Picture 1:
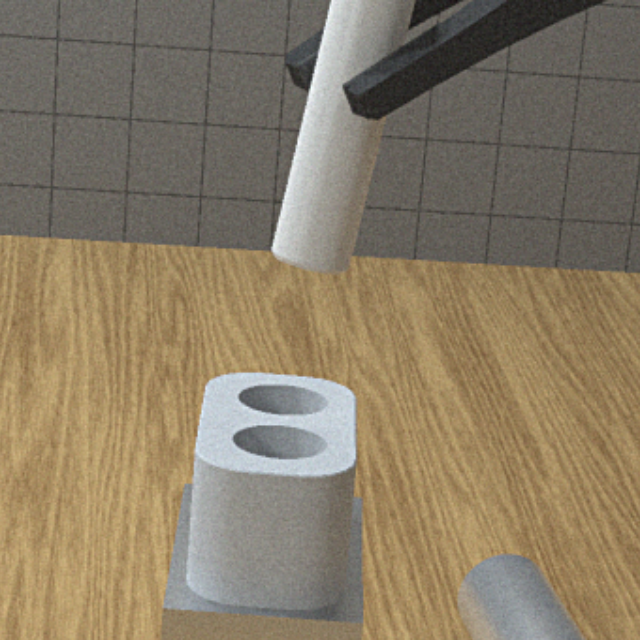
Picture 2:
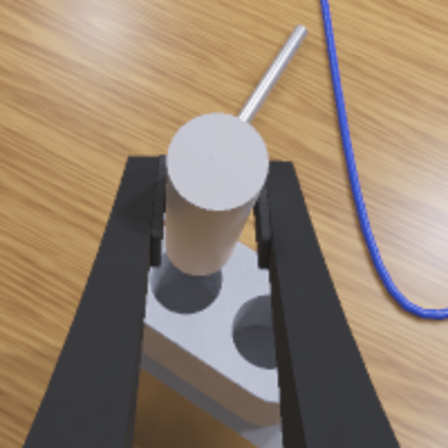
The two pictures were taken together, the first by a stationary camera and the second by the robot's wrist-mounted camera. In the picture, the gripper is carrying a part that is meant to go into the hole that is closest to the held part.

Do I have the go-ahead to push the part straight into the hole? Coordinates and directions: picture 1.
Not yet. Swing the part's back end 9° to the left and 6° nearer to the camera, pivoting on its tip. Shift the part 3 mm to the left and 4 mm nearer to the camera. Then guide it straight in.

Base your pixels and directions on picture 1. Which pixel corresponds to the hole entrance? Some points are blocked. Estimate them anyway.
(279, 441)

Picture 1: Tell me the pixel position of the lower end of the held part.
(309, 264)

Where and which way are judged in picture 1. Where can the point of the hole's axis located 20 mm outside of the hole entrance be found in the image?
(287, 347)

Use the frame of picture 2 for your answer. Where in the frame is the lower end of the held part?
(199, 241)

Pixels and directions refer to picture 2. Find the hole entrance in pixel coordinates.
(186, 278)

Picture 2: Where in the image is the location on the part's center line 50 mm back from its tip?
(214, 175)

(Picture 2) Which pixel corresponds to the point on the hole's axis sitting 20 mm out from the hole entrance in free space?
(189, 249)

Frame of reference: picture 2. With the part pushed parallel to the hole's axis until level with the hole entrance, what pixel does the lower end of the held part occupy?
(193, 296)

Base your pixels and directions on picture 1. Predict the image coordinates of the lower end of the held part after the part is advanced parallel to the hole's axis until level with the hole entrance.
(294, 435)
